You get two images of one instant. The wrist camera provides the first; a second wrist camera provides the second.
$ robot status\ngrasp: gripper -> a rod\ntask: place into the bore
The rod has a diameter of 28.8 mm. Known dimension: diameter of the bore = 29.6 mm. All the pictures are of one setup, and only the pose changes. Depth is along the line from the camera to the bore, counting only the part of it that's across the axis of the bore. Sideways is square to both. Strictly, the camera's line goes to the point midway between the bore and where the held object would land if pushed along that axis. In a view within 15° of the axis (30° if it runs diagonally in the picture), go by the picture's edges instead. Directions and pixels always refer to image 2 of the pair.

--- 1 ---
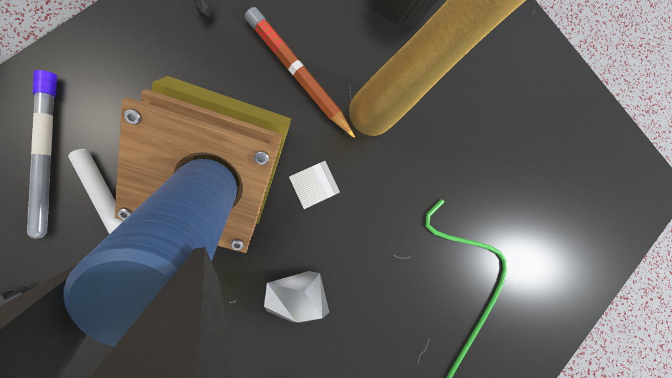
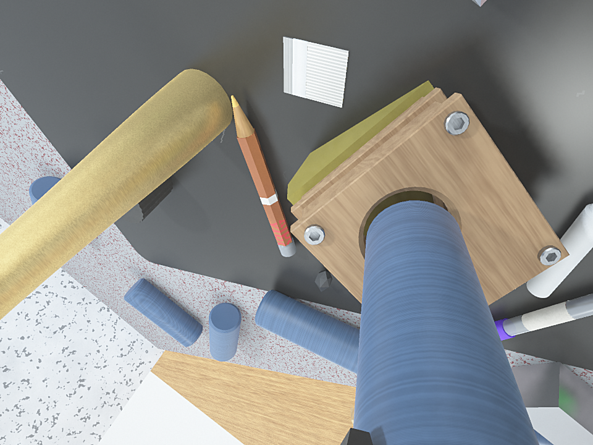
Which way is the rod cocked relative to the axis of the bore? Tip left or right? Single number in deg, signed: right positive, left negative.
+12

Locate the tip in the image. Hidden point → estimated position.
x=412, y=238

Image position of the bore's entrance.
x=409, y=235

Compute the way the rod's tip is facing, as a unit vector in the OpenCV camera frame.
[0.19, -0.47, 0.86]

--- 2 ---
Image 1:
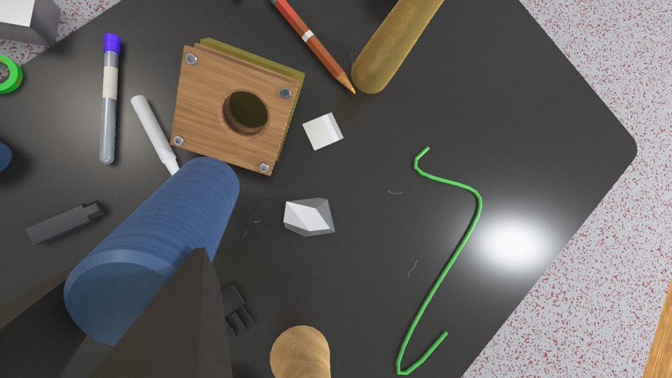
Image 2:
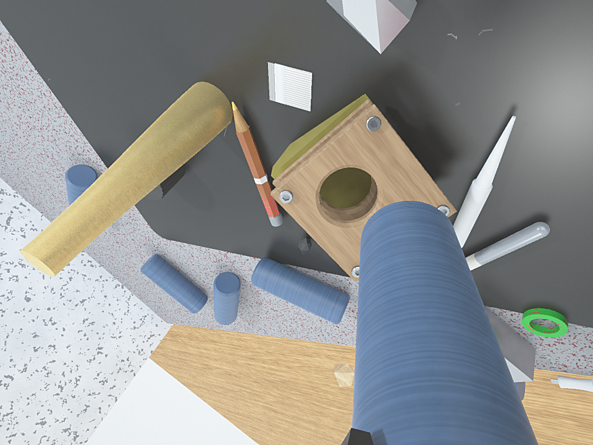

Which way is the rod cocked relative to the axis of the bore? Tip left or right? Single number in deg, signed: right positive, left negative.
+10

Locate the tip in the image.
x=406, y=239

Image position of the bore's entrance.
x=349, y=197

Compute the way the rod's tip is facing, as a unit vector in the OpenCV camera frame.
[0.17, -0.46, 0.87]

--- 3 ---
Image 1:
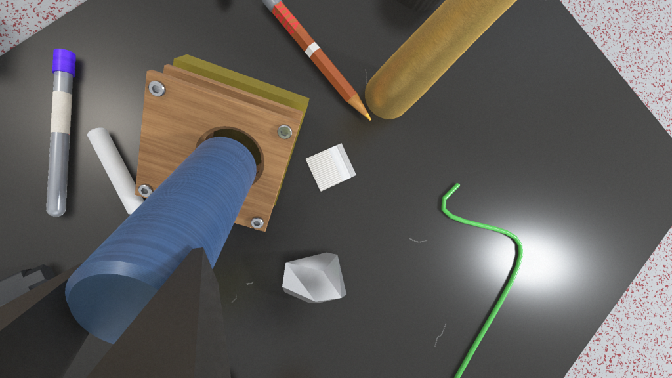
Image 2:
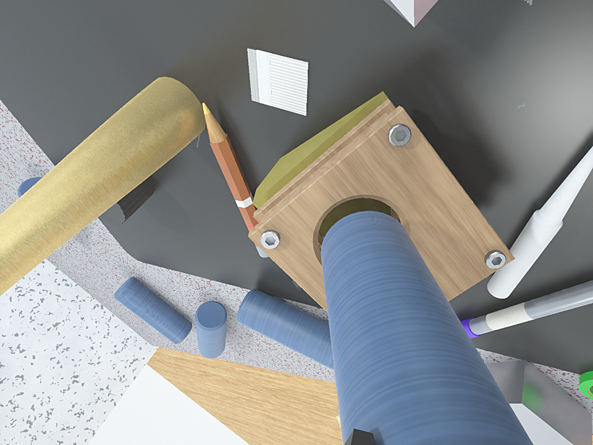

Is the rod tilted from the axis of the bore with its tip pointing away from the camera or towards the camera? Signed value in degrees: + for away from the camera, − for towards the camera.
0

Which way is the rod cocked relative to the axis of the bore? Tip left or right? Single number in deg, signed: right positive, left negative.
0

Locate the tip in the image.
x=364, y=249

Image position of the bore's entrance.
x=361, y=240

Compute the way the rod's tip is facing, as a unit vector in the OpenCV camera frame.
[0.00, -0.41, 0.91]

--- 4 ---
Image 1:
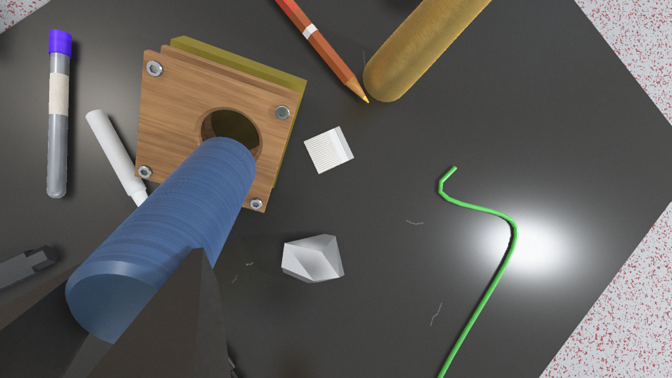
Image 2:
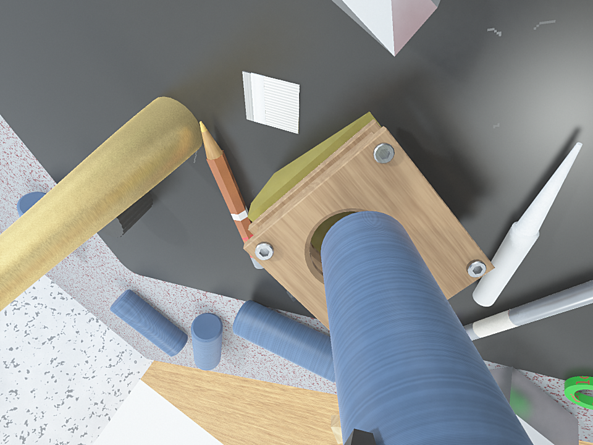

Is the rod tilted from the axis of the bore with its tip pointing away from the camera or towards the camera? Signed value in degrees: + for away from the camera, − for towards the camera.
-1

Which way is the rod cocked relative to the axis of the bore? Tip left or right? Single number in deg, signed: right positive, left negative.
+1

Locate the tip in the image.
x=364, y=249

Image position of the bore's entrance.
x=350, y=251

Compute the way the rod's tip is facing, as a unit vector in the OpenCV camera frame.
[0.00, -0.41, 0.91]

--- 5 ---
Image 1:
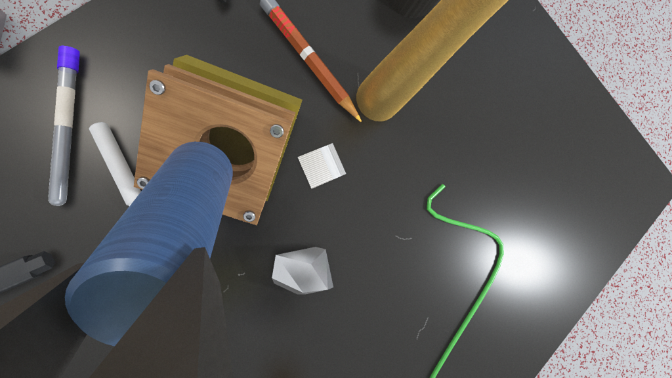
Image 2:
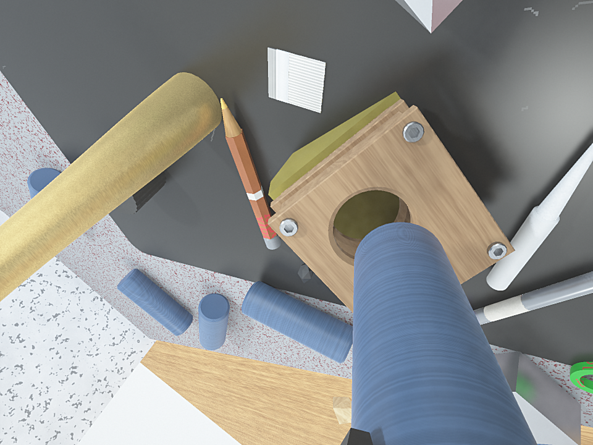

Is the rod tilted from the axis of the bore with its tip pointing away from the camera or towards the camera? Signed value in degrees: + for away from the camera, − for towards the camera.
+6

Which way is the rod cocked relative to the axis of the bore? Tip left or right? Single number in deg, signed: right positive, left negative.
+6

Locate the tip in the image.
x=398, y=260

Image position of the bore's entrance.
x=373, y=229

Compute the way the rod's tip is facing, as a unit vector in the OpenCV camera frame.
[0.15, -0.37, 0.92]
